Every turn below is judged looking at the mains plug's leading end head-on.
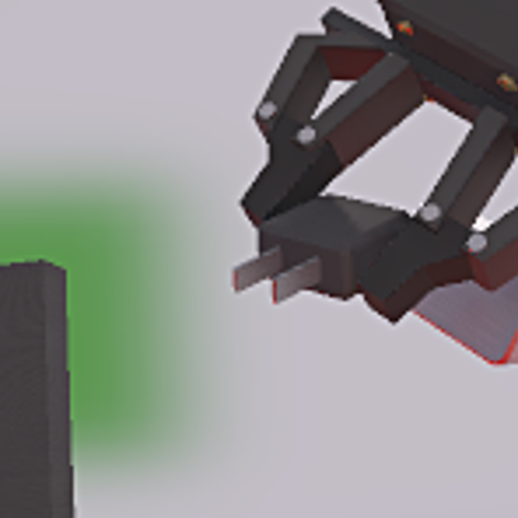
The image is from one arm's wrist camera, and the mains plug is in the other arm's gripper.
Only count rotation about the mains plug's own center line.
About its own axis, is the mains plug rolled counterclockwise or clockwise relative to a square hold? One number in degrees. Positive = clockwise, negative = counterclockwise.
-18
